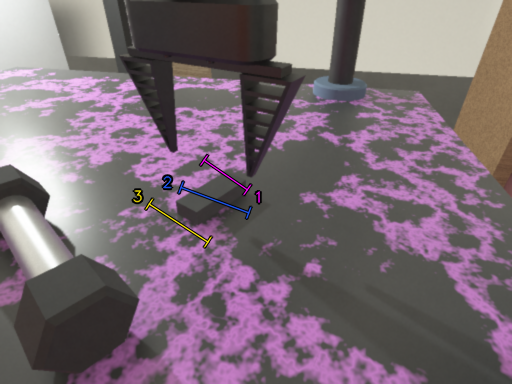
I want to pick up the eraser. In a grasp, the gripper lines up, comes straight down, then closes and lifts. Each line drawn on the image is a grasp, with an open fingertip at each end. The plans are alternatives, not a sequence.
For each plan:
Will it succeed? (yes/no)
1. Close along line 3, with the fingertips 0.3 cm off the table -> no
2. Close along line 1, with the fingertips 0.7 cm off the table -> no
